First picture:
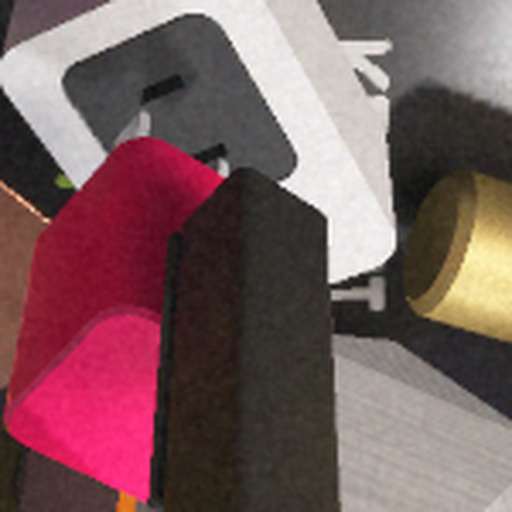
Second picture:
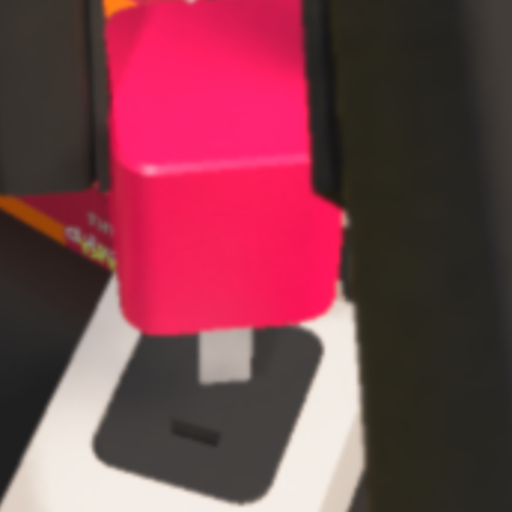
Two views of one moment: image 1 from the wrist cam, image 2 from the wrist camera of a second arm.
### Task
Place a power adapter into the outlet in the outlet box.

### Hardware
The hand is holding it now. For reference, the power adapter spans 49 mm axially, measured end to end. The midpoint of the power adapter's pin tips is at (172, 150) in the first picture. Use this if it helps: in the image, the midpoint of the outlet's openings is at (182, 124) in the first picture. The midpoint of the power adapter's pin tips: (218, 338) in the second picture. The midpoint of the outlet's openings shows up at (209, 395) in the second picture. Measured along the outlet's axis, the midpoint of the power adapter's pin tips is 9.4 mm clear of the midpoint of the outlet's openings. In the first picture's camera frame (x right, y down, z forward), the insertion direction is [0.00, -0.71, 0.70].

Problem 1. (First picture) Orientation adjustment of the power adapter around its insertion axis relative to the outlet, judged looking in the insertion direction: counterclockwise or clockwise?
clockwise
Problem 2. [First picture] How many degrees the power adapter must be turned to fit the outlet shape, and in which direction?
25.5° clockwise
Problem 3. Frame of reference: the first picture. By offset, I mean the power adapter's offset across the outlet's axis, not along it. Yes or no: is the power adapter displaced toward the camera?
Yes
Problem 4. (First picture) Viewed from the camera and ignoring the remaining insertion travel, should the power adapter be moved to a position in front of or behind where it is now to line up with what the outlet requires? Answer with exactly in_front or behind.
behind
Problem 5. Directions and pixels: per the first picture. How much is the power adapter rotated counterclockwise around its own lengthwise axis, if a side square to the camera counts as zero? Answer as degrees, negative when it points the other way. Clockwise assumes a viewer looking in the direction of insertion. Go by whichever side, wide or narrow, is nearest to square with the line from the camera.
-31.5
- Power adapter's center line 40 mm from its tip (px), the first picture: (154, 363)
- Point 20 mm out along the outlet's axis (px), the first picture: (175, 214)
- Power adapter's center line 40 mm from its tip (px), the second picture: (221, 128)
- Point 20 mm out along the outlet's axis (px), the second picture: (211, 301)
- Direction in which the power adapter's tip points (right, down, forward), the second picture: [0.00, 0.63, 0.78]
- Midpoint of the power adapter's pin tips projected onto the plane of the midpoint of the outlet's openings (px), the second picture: (217, 381)
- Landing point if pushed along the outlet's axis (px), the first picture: (175, 110)
